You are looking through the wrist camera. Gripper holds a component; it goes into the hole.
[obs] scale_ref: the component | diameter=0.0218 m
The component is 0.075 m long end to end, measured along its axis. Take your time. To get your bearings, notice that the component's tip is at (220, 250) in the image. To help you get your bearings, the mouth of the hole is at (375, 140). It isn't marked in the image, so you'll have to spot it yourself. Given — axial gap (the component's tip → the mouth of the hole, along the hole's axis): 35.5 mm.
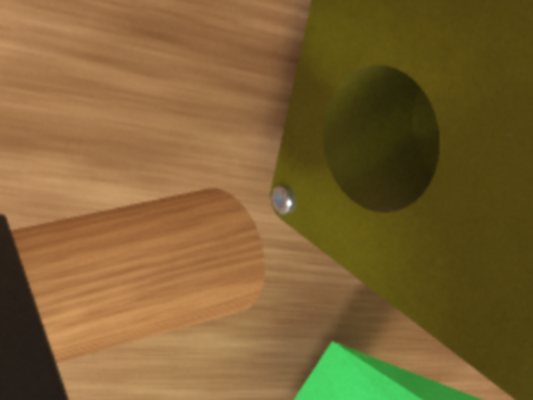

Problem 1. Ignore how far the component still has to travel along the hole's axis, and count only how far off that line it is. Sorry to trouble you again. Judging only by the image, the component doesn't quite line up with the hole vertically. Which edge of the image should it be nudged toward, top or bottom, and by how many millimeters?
Top, 14 mm
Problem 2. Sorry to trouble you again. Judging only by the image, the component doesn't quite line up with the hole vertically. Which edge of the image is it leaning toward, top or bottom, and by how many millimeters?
Bottom, 14 mm
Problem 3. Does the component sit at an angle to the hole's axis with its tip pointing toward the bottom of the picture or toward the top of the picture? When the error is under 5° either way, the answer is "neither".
neither
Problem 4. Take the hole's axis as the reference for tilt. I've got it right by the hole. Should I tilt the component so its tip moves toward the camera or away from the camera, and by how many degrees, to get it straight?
Tip toward the camera, 4.1°
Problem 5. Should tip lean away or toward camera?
toward
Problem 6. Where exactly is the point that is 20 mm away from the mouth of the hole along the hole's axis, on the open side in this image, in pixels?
(283, 156)
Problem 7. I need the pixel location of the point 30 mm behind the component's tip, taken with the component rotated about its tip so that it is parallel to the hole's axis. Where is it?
(59, 285)
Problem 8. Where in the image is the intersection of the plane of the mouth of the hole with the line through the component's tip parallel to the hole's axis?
(388, 214)
